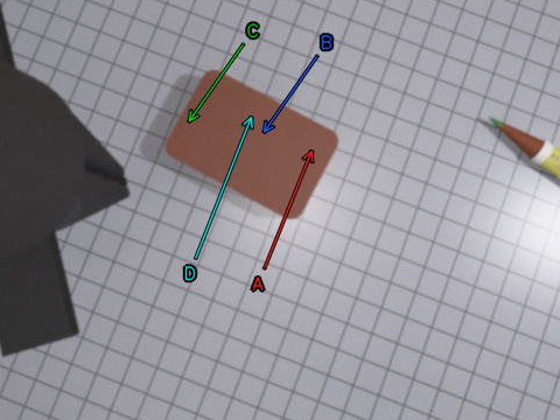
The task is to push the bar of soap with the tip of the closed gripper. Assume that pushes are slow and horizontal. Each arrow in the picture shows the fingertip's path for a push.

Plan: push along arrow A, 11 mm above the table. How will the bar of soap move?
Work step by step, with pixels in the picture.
The push goes from [264, 268] to [311, 151].
In the picture, it goes mostly up.
The center of mass is at [254, 146].
The push's line passes right of the center of mass.
Pushing up, right of the center of mass, turns it counterclockwise.
Answer: It slides, and turns counterclockwise by about 45° (seen from above).
